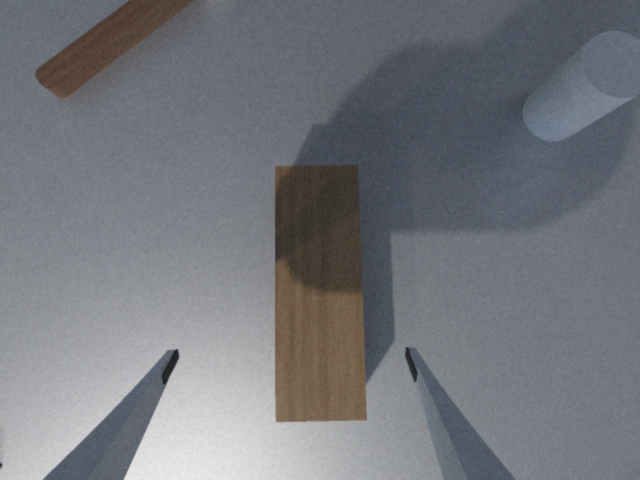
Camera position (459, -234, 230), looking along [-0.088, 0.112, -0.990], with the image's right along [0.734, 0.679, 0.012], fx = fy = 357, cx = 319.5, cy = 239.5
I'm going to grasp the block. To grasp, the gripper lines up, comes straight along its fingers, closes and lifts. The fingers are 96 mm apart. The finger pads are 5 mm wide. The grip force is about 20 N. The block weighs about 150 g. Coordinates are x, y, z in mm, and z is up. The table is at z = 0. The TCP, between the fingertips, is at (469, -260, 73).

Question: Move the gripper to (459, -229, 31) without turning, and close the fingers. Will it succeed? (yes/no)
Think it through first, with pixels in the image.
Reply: Open fingertips: (235, 285) and (408, 284)
Their height above the table: 31 mm
Way in: clear.
The fingers overlap it by 11 mm from their tips.
Width at the pads: 45 mm
Once gripped, the pads press on it head-on.
Weight: about 150 g
Center of mass: (318, 287)
The pads can hold that.
Answer: yes
